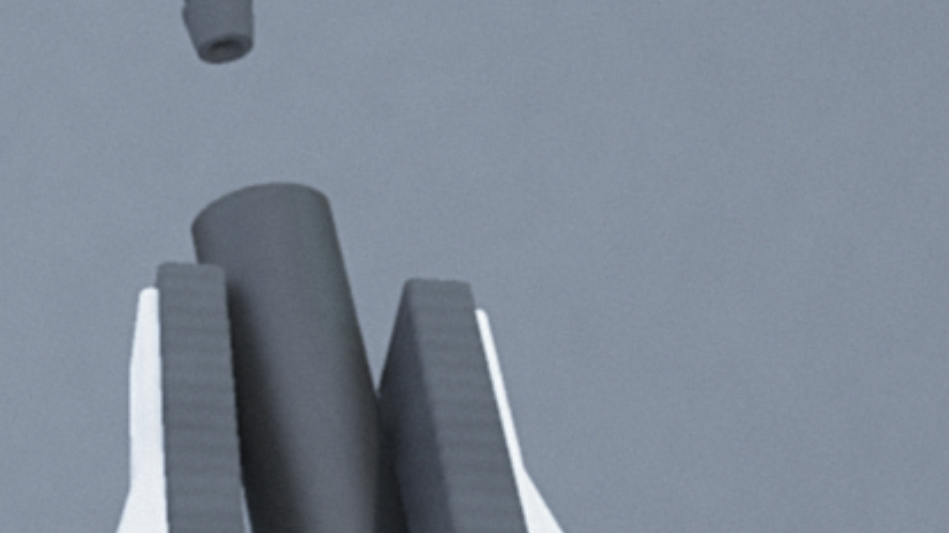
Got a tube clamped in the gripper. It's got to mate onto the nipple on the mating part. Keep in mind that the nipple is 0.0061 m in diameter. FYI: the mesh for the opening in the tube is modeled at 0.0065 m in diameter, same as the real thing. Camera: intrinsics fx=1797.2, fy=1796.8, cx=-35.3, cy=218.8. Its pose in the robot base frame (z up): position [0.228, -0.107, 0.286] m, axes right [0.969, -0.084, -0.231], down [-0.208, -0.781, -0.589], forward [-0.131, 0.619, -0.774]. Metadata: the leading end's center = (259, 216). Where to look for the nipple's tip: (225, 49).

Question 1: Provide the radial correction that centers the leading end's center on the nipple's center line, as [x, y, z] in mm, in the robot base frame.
[0.0, -0.8, 3.8]
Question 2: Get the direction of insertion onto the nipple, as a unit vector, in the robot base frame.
[0.02, 0.98, 0.21]
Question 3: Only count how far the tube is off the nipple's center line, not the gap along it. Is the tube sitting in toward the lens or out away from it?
out
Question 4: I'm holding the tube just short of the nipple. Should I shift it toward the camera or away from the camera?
I should shift it toward the camera.
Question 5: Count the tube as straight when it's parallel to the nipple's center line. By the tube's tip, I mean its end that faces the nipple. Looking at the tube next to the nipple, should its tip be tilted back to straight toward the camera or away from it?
Its tip should be tilted back toward the camera.
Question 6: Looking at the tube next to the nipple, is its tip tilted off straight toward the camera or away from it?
Its tip is tilted off away from the camera.
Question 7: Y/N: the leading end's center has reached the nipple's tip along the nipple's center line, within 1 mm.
No
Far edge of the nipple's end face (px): (228, 62)
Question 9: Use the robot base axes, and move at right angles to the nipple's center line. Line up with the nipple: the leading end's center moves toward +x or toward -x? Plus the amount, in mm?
0 mm
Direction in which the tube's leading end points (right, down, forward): [-0.11, -0.87, 0.48]
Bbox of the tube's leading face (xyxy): [190, 180, 329, 249]
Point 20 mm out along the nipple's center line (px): (271, 267)
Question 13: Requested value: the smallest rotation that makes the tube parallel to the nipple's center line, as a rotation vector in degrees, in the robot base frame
[3, 0, -1]
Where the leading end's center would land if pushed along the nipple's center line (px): (229, 71)
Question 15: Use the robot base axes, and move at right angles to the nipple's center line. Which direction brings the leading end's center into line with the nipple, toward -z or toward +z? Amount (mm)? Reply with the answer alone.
+z, 4 mm
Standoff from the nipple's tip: 14 mm
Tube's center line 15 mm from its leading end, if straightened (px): (295, 388)
